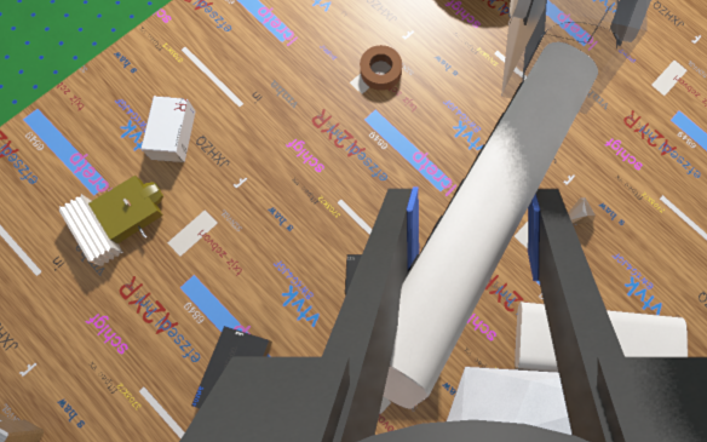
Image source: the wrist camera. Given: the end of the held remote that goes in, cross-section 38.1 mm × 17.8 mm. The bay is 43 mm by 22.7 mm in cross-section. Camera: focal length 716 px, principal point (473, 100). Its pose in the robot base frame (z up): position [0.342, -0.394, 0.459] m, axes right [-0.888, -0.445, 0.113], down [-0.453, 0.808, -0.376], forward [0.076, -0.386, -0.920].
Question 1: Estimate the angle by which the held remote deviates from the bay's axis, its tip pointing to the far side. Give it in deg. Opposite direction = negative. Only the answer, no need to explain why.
6

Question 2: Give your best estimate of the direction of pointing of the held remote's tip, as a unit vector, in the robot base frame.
[-0.04, -0.99, -0.16]

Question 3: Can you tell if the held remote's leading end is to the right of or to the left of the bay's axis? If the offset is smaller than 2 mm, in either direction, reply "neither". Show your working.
Tip at (558, 81), bay at (567, 66)
Gap along the axis ≈ 5.3 mm
Pushed straight in, it lands at (558, 67)
Its miss has a component of 8.9 px left
Scale that way ≈ 3.18 px/mm
Offset = 8.9 / 3.18 = 2.8 mm
Final answer: Left

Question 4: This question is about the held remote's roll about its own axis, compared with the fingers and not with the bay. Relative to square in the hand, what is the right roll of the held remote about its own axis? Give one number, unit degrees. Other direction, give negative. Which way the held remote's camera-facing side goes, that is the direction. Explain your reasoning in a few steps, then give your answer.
Across its tip, its midline runs from (533, 67) to (582, 96)
Square in the fingers, that would run from (532, 71) to (584, 92)
So it's rolled about 14° right
Final answer: 14

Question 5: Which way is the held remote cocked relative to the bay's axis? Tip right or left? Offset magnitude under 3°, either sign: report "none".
Right

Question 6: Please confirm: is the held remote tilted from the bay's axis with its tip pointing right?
Yes

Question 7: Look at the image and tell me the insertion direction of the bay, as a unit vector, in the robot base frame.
[0.33, -0.93, -0.14]

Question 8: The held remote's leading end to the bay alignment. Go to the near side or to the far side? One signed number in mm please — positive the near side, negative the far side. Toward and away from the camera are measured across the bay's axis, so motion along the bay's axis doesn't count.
0.9

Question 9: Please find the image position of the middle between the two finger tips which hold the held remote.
(473, 219)

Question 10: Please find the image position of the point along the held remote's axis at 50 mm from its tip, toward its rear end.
(486, 209)

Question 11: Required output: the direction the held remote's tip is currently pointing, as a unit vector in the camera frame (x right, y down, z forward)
[0.46, -0.72, 0.52]
